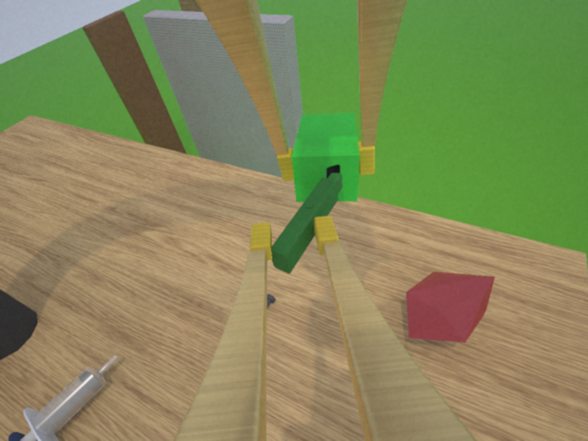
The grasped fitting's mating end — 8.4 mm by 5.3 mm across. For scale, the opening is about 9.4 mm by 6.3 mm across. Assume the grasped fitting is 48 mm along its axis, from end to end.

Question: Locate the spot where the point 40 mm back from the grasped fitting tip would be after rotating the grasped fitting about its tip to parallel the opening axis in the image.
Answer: [337, 238]
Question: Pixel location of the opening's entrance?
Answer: [333, 173]
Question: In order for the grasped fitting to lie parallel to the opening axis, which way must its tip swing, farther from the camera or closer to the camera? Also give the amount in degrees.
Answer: farther, 13°
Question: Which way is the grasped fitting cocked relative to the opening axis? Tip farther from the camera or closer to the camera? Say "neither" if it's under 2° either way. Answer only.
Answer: closer
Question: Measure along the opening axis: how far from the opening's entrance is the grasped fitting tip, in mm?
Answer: 4.8 mm
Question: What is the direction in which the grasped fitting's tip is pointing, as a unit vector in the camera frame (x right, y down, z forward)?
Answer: [0.50, -0.69, 0.52]
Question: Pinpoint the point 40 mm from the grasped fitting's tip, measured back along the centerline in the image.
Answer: [290, 246]
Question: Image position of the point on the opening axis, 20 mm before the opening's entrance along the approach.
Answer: [332, 198]
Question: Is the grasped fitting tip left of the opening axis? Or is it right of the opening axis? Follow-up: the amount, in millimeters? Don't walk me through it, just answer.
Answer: right, 1.7 mm
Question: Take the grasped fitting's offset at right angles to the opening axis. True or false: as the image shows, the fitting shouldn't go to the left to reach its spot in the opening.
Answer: False
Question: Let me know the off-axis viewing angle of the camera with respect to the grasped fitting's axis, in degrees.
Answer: 48°
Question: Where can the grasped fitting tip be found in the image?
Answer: [336, 179]
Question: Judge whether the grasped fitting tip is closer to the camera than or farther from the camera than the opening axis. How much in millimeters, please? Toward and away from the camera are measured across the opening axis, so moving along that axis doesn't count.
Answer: closer, 0.1 mm
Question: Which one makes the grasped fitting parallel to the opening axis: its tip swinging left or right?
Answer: left
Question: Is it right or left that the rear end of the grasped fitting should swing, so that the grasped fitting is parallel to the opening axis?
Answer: right
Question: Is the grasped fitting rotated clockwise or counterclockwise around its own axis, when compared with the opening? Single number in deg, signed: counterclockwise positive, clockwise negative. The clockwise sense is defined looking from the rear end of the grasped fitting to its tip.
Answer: 0
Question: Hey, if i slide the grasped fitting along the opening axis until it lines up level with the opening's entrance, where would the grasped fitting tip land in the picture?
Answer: [336, 173]
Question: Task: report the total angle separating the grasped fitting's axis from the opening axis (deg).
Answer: 28°
